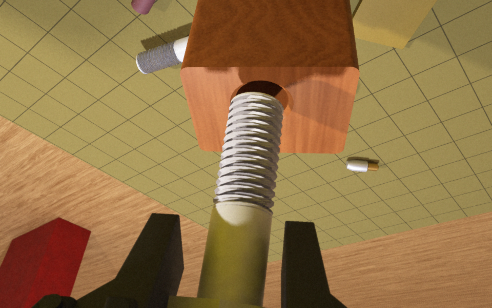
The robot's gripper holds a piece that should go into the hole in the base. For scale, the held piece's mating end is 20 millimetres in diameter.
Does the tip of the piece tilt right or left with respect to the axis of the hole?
Right

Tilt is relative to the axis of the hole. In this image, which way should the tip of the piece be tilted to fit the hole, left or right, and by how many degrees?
Left, 3 degrees

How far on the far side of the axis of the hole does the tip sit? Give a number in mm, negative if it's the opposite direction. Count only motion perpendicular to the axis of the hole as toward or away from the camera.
-12

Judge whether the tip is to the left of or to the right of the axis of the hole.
Left

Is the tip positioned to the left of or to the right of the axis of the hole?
Left

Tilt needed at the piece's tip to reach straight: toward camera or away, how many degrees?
Away, 11°

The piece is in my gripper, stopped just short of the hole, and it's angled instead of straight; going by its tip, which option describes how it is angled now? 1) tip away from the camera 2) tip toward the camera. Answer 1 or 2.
2
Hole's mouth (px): (261, 103)
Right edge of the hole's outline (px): (288, 105)
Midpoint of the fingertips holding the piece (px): (232, 246)
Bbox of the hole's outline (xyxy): [235, 84, 288, 121]
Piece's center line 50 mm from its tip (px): (237, 243)
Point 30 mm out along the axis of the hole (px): (257, 164)
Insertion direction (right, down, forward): [0.07, -0.81, 0.59]
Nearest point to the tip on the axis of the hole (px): (260, 127)
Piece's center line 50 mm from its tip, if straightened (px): (247, 234)
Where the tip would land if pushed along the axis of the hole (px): (259, 81)
